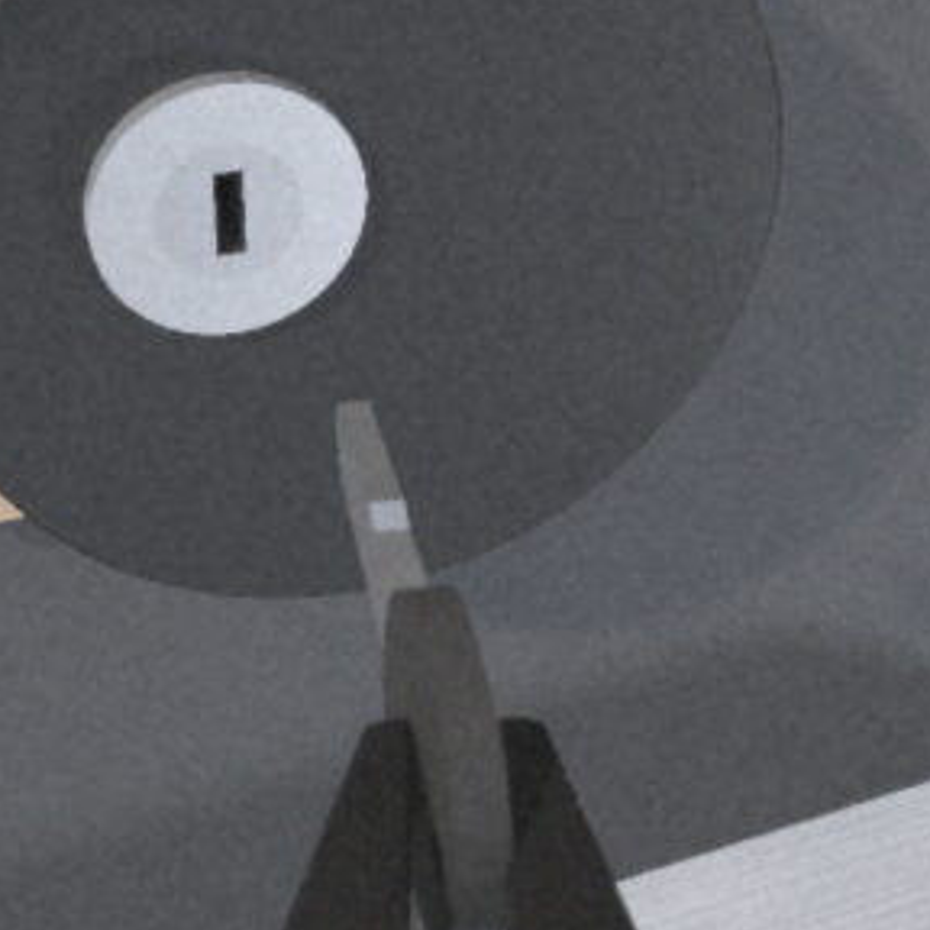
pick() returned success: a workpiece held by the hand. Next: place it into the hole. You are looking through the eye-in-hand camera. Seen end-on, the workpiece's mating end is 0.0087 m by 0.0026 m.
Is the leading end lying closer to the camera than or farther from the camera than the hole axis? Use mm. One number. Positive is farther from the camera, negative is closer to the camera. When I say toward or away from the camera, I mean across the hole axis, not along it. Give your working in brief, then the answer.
Leading end at (352, 413), hole at (229, 213)
Gap along the axis ≈ 37.9 mm
Pushed straight in, it lands at (247, 193)
Its miss has a component of 10.4 px closer to the camera
Scale that way ≈ 9.05 px/mm
Offset = 10.4 / 9.05 = 1.1 mm
Final answer: -1.1
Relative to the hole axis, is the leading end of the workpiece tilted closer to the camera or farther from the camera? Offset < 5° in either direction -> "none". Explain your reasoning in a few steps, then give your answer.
Leading end at (352, 413)
30 mm back along its center line: (427, 710)
If it were straight, that would be at (468, 656)
The difference has a component of 36.5 px farther from the camera
At about 10.09 px/mm, that's 36.5 / 10.09 = 3.6 mm
Its tail end leans asin(3.6 / 30) = 7° that way, so its leading end points closer to the camera
Final answer: Closer
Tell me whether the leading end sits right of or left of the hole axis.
Right
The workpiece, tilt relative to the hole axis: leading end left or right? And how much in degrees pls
8° right
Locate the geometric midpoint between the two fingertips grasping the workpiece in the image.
(454, 741)
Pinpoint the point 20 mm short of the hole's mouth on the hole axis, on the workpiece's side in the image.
(278, 321)
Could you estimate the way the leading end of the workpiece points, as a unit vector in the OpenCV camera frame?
[-0.19, -0.69, 0.69]
